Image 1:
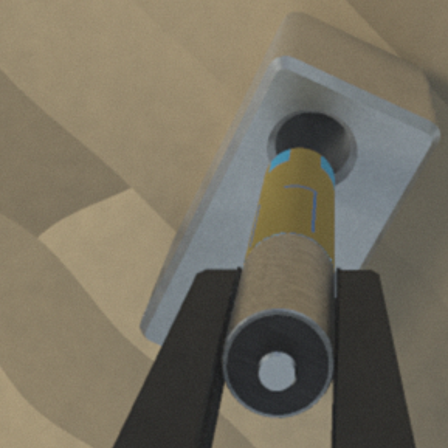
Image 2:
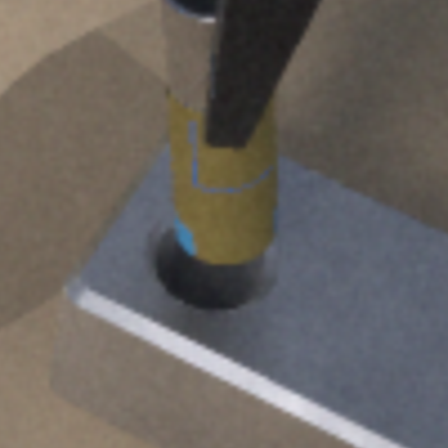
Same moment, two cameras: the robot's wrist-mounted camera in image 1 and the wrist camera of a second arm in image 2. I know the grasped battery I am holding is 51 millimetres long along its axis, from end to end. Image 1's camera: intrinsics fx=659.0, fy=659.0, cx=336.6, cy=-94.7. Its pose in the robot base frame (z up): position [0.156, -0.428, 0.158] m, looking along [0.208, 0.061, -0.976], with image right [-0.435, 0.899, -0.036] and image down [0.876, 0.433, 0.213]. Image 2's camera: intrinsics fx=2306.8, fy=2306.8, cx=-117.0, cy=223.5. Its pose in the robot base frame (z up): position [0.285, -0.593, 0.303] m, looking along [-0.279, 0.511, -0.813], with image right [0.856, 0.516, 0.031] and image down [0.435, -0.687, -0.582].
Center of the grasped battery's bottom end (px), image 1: (299, 182)
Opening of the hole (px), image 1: (312, 150)
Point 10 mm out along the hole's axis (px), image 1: (308, 179)
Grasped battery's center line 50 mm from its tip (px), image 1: (277, 365)
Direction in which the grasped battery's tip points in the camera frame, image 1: [0.00, -0.04, 1.00]
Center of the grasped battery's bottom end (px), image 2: (226, 226)
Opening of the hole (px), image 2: (212, 257)
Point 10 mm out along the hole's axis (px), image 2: (222, 217)
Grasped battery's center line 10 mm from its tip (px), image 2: (224, 181)
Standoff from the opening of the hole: 10 mm
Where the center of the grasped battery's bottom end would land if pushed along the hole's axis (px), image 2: (215, 268)
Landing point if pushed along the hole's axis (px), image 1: (303, 152)

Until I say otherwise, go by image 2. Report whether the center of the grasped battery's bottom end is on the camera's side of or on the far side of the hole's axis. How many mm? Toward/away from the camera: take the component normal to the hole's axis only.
Camera's side, 2 mm

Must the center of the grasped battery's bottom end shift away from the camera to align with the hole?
Yes

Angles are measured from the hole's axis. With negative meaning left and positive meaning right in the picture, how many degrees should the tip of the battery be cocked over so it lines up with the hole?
-10°

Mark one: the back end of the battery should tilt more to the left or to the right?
right

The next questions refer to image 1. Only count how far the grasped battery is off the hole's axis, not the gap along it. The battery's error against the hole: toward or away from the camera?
Away

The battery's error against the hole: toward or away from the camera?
Away
